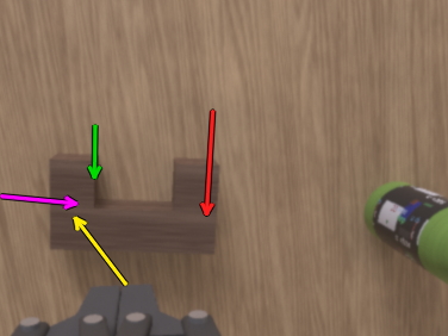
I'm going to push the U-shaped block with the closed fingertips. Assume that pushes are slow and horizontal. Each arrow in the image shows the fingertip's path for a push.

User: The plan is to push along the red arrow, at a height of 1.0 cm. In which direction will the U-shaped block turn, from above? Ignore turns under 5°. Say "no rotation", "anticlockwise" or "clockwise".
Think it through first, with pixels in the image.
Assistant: The push goes from (212, 111) to (206, 213).
In the image, it goes mostly down.
The center of mass is at (134, 209).
The push's line passes right of the center of mass.
Pushing down, right of the center of mass, turns it clockwise.
Answer: clockwise
